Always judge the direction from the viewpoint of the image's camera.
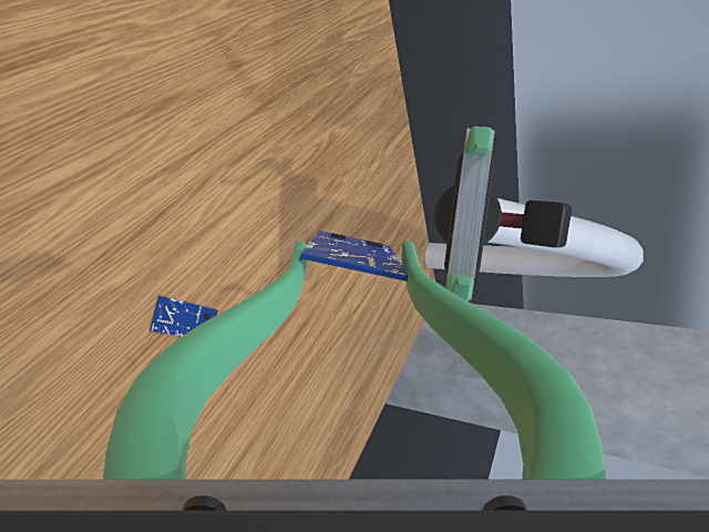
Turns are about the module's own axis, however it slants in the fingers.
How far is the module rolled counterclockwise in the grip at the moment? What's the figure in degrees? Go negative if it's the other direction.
-12.2
